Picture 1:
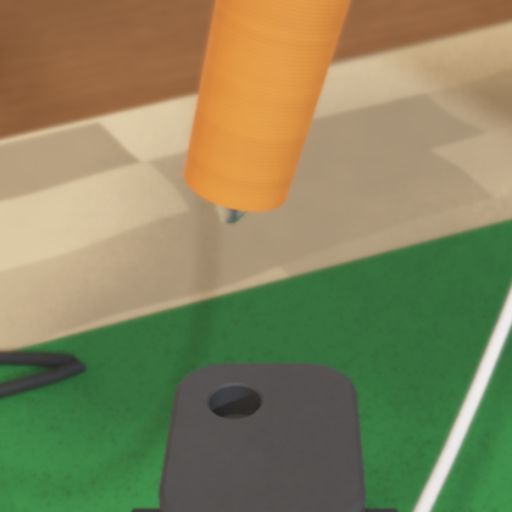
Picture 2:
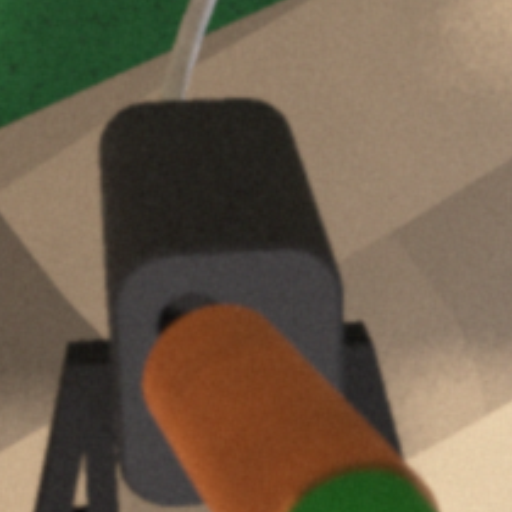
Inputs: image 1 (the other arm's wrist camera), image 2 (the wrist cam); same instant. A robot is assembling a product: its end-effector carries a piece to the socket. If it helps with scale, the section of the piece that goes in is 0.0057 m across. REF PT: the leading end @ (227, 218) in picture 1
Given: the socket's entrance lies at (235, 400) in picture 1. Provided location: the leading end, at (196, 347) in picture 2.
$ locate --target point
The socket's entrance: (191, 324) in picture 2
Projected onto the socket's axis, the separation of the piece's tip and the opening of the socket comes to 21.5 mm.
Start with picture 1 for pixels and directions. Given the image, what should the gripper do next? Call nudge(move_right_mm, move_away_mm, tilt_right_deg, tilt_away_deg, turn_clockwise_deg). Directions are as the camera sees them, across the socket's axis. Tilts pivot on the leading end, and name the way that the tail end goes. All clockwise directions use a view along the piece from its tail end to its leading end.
nudge(0.2, -7.7, -14, 2, 0)
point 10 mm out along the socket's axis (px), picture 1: (232, 333)
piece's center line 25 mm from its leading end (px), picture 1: (276, 24)
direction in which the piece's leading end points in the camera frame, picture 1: [-0.24, 0.85, 0.47]
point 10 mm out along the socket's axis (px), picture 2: (198, 368)
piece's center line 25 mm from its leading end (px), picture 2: (297, 479)
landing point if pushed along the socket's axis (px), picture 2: (181, 253)
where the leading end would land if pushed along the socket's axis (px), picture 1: (232, 362)
